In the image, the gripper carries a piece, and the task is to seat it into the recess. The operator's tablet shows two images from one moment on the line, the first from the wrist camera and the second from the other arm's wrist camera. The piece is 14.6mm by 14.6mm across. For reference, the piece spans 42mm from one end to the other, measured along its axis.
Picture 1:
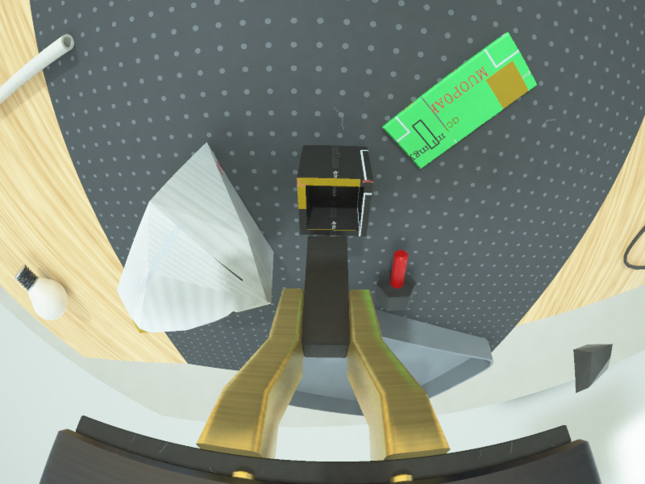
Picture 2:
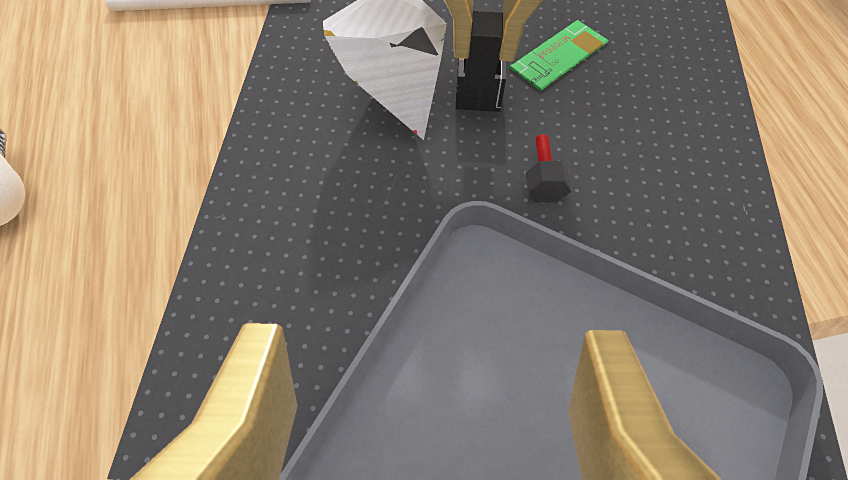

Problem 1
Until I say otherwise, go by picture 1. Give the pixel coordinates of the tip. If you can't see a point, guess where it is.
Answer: [327, 246]
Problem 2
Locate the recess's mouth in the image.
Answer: [334, 209]
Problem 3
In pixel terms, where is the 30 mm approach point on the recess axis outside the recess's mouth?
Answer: [333, 272]
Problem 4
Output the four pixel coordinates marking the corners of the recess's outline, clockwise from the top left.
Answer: [305, 185], [364, 186], [359, 230], [307, 229]
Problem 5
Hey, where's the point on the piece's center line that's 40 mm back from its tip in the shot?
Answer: [325, 345]
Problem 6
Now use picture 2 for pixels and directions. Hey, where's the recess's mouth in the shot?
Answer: [482, 60]
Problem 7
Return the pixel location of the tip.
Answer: [478, 80]
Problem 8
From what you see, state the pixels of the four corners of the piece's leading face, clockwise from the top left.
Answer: [466, 69], [491, 70], [490, 91], [465, 89]
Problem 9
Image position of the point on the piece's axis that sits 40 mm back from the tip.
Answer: [486, 26]
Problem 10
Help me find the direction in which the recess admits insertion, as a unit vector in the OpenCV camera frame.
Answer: [-0.02, 0.51, 0.86]
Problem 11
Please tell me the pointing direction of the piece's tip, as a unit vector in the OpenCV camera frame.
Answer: [-0.02, 0.38, 0.93]
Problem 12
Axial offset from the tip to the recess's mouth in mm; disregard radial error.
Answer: 2.0 mm
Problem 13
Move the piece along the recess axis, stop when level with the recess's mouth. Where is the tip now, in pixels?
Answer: [477, 83]
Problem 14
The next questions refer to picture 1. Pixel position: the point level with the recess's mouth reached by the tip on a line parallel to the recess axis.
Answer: [327, 243]
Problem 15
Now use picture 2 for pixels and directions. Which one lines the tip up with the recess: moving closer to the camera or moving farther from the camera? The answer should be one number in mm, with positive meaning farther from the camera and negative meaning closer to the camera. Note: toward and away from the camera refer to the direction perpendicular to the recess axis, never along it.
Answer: 17.2
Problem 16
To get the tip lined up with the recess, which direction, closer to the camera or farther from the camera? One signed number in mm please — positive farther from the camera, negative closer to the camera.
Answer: 17.2
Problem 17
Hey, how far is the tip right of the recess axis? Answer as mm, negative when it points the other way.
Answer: -0.9
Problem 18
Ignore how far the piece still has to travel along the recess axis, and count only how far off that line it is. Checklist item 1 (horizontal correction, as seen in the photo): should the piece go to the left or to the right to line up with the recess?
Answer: Right
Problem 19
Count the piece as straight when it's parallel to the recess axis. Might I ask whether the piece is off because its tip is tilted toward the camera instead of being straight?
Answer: No
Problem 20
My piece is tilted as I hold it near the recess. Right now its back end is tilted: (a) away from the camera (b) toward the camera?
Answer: b
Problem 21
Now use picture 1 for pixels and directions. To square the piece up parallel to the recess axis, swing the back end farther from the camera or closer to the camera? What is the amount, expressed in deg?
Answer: closer, 8°
